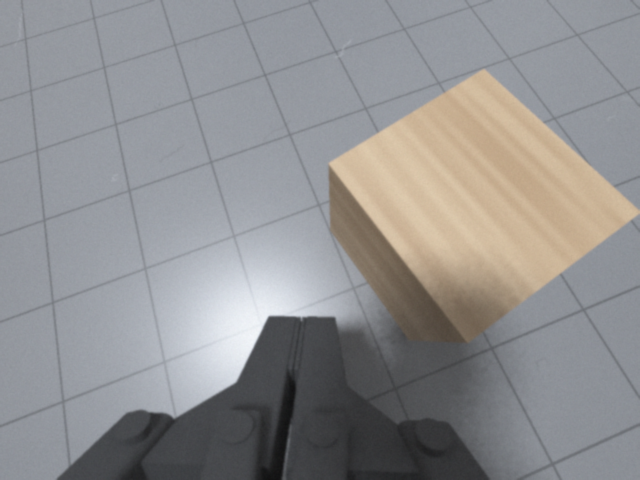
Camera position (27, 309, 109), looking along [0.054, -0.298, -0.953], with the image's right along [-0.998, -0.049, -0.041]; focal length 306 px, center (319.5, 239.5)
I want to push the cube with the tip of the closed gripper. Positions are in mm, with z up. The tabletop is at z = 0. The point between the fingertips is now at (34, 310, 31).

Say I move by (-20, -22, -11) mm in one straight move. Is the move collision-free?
No

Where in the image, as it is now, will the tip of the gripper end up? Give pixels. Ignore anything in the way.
(377, 264)
